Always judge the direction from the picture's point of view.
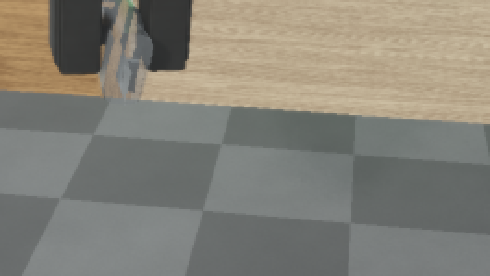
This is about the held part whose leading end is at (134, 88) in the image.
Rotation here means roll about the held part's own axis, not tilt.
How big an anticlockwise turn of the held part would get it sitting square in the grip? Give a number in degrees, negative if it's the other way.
10
